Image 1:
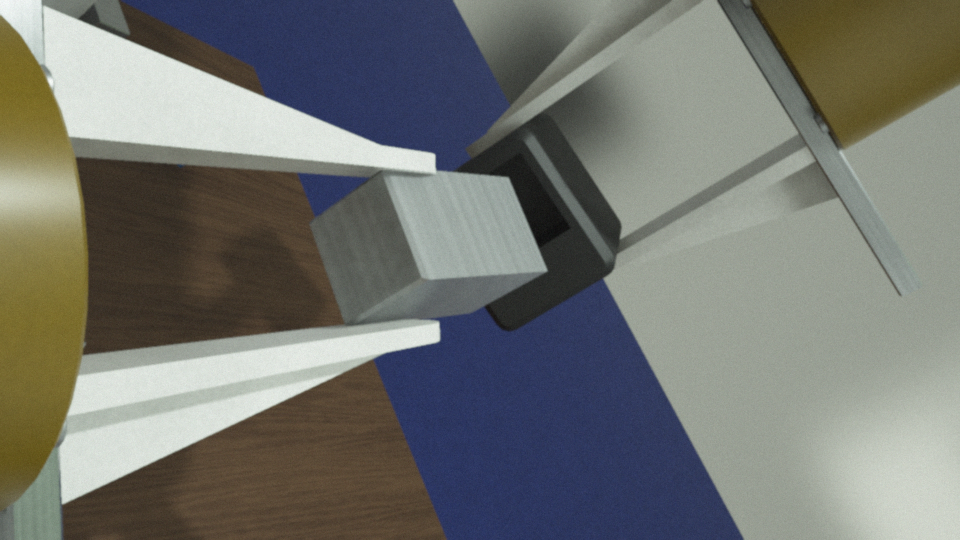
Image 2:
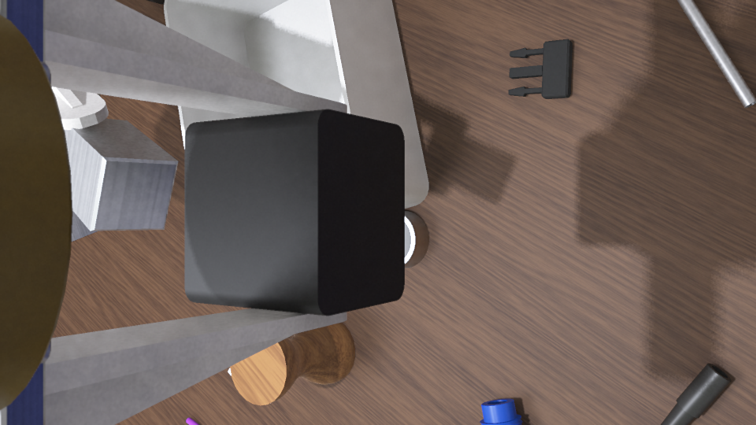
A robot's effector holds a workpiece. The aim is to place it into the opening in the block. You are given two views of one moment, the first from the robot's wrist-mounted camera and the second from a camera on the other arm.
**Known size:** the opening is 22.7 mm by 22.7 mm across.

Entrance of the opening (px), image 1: (508, 214)
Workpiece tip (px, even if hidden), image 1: (491, 246)
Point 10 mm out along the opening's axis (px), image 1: (501, 223)
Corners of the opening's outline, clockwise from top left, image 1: (447, 201), (520, 152), (571, 228), (497, 274)
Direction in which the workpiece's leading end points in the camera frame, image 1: [0.58, -0.04, 0.81]
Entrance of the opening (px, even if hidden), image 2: (226, 192)
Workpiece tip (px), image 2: (136, 196)
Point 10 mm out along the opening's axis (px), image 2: (198, 192)
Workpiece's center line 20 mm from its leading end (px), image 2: (109, 170)
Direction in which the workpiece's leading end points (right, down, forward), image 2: [0.64, 0.40, -0.66]
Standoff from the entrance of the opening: 32.8 mm
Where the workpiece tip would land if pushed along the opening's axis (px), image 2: (221, 194)
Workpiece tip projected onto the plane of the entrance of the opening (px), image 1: (515, 213)
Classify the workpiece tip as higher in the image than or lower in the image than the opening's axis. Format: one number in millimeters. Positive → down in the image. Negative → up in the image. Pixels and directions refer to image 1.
-0.4
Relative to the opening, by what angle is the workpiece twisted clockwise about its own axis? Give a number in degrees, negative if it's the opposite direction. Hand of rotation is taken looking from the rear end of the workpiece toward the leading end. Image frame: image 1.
+3
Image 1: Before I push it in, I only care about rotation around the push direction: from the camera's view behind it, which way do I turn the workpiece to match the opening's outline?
Counterclockwise
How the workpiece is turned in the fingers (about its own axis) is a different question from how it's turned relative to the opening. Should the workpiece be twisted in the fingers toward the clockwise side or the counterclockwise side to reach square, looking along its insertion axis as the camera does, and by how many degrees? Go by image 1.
the clockwise side, 25 degrees
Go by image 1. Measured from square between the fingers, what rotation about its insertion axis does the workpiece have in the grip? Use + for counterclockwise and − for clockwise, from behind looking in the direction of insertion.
25°
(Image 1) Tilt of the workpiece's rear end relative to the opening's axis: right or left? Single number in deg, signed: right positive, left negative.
-25
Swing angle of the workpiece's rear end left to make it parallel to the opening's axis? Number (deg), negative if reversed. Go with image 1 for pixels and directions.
-25
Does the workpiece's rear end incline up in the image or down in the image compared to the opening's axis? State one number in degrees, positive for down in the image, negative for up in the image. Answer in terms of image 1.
-11
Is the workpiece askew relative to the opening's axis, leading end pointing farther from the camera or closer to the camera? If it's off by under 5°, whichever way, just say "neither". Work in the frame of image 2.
Closer
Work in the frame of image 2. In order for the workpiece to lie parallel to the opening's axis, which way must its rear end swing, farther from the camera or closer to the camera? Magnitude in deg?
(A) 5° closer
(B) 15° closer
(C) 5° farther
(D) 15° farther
B
